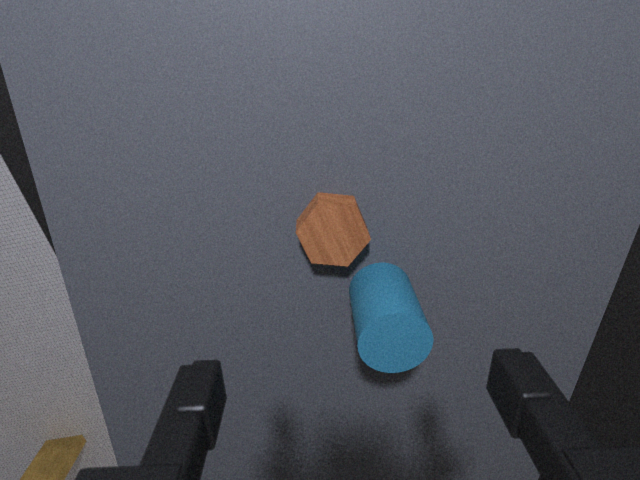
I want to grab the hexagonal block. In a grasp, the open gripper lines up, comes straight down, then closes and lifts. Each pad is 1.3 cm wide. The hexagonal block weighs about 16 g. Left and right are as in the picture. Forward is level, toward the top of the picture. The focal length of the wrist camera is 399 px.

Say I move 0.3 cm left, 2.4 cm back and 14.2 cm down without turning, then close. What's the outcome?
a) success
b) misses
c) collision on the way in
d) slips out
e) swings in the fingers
a

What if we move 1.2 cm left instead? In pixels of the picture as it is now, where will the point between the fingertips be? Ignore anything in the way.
(314, 374)

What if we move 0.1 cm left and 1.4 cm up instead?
(360, 415)
